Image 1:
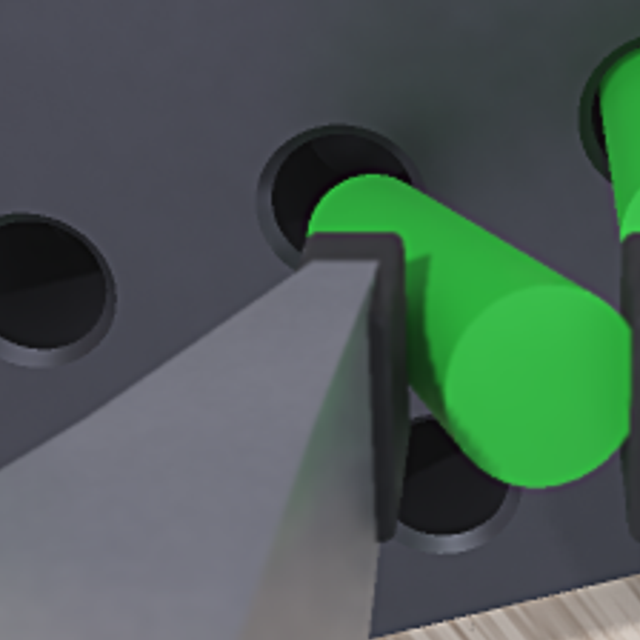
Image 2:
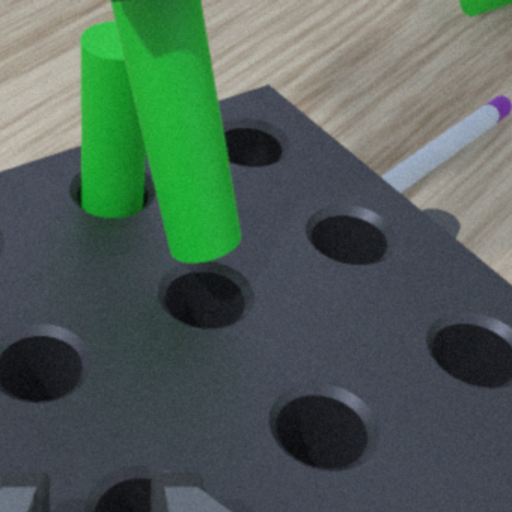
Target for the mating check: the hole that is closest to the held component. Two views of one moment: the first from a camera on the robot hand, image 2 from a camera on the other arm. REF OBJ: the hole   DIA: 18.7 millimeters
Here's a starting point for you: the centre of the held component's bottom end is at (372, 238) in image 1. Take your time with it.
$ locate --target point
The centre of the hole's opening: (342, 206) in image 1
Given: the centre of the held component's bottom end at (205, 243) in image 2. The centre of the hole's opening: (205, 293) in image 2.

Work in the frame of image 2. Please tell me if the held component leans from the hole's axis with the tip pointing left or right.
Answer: Right
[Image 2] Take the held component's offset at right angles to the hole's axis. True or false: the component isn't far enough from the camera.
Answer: False
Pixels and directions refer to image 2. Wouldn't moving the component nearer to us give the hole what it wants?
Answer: Yes
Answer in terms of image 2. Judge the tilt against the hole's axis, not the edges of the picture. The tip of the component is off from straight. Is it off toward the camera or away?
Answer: toward
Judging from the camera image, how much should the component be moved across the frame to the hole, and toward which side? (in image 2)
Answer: 2.0 mm toward the right
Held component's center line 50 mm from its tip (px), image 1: (472, 324)
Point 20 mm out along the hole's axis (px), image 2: (217, 223)
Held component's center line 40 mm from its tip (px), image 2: (166, 55)
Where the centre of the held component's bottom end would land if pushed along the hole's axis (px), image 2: (199, 279)
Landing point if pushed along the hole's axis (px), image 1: (379, 206)
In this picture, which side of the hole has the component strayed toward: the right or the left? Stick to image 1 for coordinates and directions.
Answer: It has strayed toward the right.
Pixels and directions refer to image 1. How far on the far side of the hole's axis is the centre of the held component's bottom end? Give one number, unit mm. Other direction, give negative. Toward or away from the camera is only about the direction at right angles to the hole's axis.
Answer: -1.4
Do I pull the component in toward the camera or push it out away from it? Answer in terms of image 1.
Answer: Push it out away from the camera, 1.4 mm.
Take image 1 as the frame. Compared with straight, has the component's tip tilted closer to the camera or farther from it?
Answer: Farther from the camera.
